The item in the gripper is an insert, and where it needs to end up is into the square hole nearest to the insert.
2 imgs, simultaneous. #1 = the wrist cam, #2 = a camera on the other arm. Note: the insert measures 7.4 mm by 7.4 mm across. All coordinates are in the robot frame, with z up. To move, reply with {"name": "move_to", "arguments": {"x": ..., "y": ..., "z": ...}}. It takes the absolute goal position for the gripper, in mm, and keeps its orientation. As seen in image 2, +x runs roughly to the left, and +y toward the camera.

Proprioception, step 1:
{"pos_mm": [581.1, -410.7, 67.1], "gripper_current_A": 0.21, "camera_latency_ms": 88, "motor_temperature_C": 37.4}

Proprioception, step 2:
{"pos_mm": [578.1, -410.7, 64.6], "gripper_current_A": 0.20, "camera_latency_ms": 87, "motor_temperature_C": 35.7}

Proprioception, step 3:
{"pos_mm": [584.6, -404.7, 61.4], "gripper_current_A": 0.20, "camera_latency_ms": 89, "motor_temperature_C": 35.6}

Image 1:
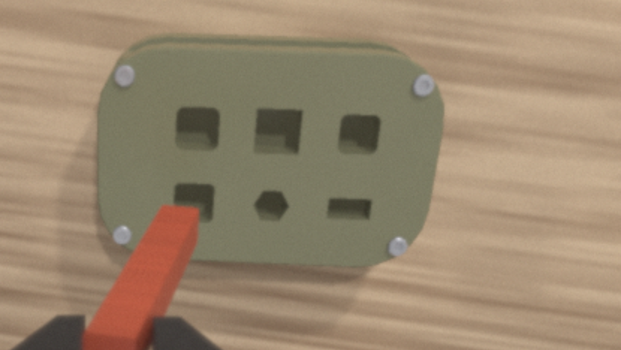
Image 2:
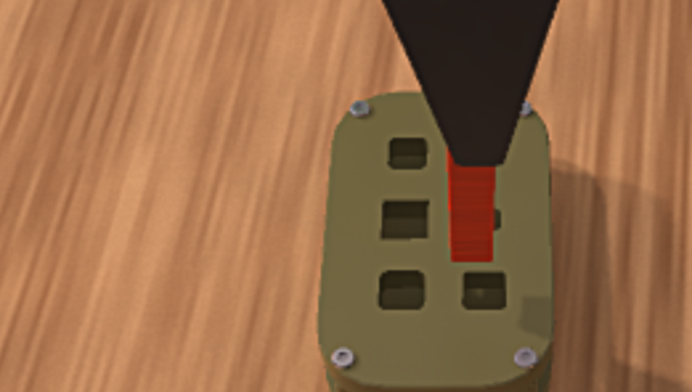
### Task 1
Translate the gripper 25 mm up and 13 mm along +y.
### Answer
{"name": "move_to", "arguments": {"x": 584.6, "y": -391.7, "z": 86.4}}
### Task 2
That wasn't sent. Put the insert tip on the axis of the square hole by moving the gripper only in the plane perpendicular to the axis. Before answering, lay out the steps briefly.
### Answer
Now at [584.6, -404.7, 61.4]
Move by [-2.0, -2.7, 0.0]
x: 584.6 - 2.0 = 582.6
y: -404.7 - 2.7 = -407.4
z: 61.4 + 0.0 = 61.4
=> {"name": "move_to", "arguments": {"x": 582.6, "y": -407.4, "z": 61.4}}
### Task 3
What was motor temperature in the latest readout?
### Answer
35.6 C
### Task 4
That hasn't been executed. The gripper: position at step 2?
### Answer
[578.1, -410.7, 64.6]
